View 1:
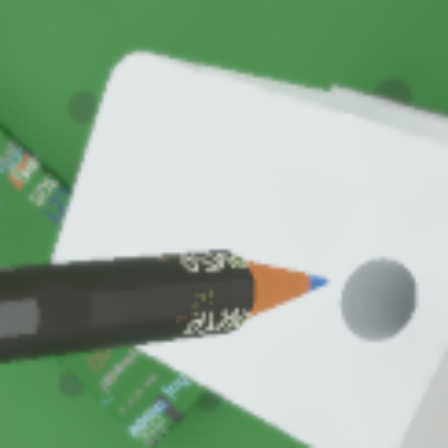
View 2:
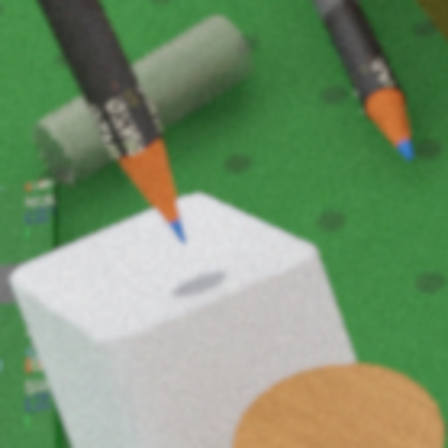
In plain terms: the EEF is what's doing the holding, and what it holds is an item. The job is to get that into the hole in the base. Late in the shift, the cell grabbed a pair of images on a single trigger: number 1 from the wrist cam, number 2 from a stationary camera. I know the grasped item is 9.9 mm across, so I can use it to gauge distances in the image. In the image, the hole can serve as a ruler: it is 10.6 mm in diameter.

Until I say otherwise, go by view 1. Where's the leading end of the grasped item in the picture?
(325, 281)
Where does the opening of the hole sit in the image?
(377, 299)
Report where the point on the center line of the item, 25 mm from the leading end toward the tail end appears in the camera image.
(190, 295)
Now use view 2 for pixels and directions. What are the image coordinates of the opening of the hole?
(199, 284)
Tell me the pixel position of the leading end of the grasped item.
(184, 243)
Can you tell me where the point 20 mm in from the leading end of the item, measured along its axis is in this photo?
(136, 142)
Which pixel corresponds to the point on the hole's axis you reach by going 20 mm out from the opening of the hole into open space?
(160, 177)
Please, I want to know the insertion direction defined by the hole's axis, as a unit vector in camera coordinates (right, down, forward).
[0.34, 0.92, 0.18]
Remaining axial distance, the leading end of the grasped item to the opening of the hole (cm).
0.66 cm
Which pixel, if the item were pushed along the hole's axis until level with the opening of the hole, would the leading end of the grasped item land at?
(197, 278)
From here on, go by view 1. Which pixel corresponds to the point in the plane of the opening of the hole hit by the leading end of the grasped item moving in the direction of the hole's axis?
(357, 283)
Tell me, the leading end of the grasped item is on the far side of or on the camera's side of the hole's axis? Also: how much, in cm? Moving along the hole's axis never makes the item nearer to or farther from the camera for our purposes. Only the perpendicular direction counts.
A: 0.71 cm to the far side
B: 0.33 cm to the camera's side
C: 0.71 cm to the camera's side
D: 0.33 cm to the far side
D
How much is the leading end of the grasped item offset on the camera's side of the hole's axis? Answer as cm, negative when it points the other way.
-0.33
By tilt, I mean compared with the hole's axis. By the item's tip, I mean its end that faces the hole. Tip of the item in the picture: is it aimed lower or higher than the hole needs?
higher
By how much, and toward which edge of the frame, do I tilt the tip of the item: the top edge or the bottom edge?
6° toward the bottom edge
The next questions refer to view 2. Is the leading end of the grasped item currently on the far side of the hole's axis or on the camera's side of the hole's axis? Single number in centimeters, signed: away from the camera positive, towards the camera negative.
0.37
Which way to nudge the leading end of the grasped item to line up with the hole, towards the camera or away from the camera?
towards
